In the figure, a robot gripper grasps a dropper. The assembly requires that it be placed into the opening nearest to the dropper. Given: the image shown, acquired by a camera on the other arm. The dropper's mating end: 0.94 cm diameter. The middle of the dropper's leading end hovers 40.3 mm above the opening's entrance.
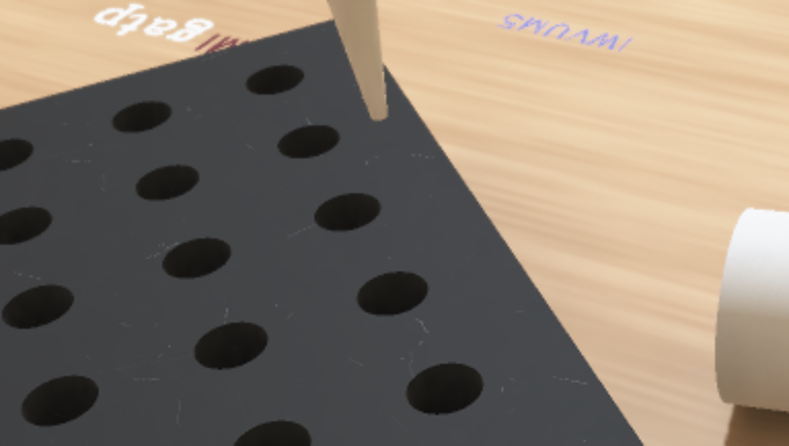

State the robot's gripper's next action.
It's lined up and straight, so slide it straight in.
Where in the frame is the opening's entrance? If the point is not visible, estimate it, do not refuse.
(444, 388)
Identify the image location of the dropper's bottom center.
(379, 115)
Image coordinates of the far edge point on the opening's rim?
(439, 364)
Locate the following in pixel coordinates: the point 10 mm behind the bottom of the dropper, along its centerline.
(359, 32)
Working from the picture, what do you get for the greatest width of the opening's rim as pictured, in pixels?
78
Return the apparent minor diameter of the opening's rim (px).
50
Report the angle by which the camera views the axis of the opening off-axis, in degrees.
50.4
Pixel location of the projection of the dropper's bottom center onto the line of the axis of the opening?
(381, 114)
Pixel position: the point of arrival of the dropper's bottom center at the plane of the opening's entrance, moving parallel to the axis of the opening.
(442, 389)
